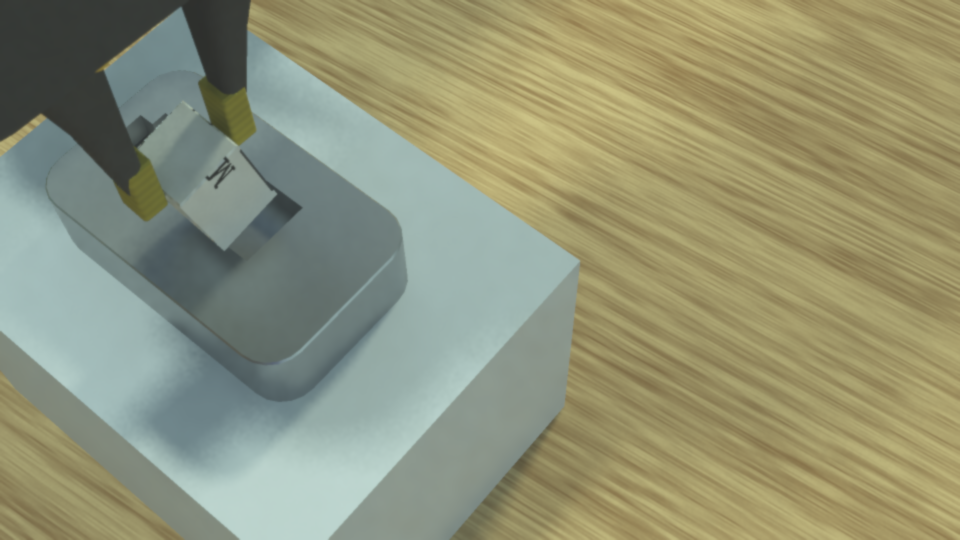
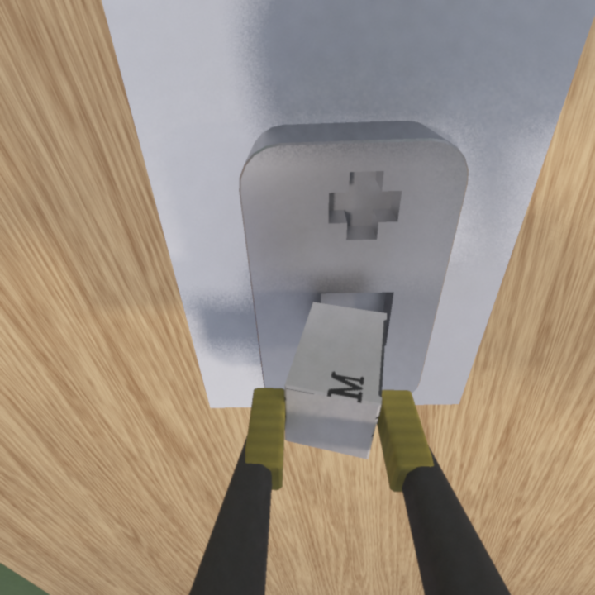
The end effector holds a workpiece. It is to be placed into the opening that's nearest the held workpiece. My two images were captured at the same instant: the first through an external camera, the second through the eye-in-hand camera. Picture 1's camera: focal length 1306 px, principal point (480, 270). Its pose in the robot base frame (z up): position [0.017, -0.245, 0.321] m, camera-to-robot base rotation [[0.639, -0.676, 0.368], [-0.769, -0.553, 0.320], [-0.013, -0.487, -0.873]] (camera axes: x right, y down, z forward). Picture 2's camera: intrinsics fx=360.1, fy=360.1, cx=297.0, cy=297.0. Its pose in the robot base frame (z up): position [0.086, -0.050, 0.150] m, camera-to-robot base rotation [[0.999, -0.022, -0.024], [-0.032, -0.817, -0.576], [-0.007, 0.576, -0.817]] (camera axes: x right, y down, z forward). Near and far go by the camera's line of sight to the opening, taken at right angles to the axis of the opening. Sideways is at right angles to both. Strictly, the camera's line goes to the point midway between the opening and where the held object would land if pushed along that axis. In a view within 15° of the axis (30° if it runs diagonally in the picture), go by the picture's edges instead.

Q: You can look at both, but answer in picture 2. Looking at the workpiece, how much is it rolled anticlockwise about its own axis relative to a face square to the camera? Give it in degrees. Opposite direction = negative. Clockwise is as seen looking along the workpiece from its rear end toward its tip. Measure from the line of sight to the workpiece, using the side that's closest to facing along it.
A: 3
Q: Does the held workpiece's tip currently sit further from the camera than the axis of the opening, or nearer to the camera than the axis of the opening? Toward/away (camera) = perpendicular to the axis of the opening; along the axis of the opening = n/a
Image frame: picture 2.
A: Nearer
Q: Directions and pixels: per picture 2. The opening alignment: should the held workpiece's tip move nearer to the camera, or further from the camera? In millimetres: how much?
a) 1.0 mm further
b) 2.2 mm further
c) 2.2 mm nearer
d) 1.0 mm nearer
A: b
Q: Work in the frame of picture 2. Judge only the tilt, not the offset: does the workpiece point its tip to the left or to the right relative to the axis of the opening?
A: Right
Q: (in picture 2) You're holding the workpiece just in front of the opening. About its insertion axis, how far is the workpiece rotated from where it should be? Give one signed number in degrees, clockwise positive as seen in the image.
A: +3°
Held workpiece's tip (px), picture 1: (225, 200)
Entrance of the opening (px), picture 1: (246, 212)
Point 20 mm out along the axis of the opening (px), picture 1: (230, 161)
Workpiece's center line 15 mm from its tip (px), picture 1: (200, 173)
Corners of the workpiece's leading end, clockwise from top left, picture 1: (225, 151), (277, 194), (224, 251), (173, 207)
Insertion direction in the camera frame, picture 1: [0.01, 0.49, 0.87]
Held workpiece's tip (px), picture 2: (346, 334)
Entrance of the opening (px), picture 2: (355, 321)
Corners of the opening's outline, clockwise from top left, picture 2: (321, 293), (394, 292), (386, 345), (320, 347)
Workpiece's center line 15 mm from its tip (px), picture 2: (336, 381)
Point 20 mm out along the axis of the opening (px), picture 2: (367, 381)
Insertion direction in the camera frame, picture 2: [0.01, -0.58, 0.82]
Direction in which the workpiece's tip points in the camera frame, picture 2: [0.23, -0.56, 0.79]
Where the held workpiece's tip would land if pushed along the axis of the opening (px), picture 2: (343, 316)
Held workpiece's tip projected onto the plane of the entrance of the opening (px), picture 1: (231, 217)
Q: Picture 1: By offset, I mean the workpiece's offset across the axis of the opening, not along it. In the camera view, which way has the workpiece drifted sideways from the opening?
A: To the left
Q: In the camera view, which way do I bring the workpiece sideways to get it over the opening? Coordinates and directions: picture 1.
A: To the right
